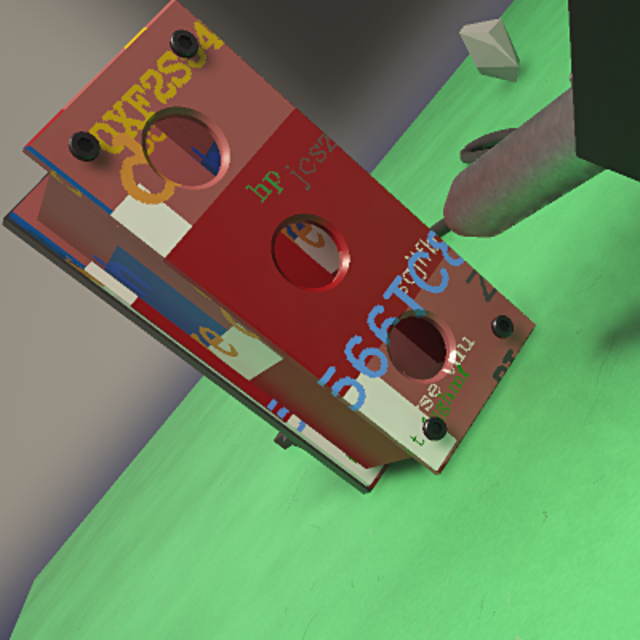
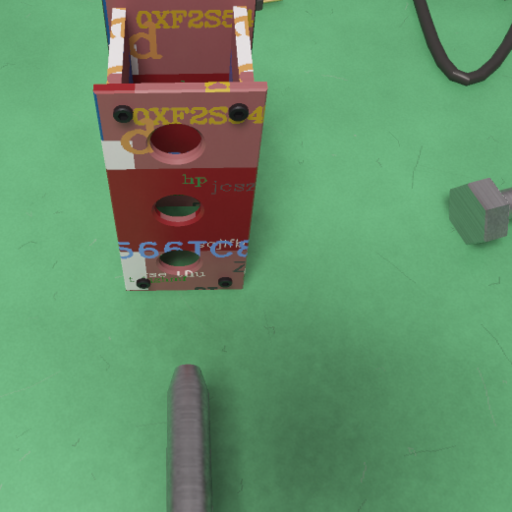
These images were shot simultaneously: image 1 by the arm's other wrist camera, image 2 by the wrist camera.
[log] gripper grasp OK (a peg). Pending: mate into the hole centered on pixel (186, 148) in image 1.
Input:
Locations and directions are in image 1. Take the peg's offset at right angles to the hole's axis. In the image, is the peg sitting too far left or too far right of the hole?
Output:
Right

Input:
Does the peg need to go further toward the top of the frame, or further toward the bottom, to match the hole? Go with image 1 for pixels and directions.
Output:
Further toward the top

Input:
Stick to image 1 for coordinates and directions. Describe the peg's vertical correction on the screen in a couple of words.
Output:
Move it up

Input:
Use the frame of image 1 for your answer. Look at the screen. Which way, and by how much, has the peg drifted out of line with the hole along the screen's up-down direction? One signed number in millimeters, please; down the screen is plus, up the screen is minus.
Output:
+16.8 mm
